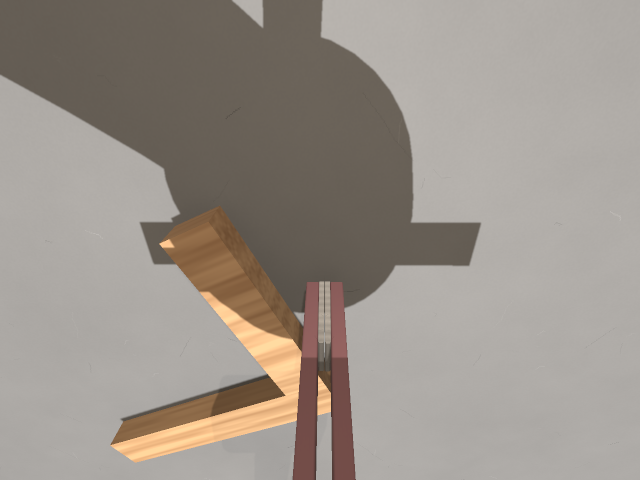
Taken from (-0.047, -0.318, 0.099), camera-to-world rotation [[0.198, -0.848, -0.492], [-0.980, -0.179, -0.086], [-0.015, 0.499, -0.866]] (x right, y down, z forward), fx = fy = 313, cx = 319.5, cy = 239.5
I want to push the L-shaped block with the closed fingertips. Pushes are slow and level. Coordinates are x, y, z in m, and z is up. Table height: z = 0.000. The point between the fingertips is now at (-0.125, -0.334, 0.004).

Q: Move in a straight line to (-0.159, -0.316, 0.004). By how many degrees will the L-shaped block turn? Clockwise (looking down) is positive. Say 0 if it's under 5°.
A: 0
